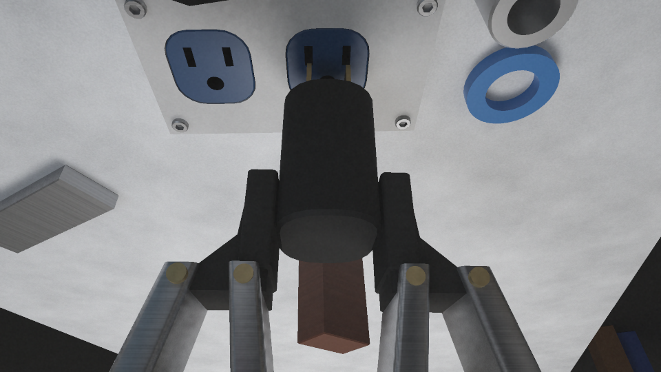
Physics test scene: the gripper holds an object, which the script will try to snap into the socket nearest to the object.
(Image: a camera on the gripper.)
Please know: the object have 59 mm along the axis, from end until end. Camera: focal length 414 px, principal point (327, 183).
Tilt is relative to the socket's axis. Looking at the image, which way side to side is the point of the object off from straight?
Right

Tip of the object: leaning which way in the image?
Right

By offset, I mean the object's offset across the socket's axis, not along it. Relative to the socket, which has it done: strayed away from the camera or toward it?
away

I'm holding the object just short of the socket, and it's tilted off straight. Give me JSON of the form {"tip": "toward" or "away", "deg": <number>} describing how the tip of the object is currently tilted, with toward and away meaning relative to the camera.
{"tip": "toward", "deg": 8}
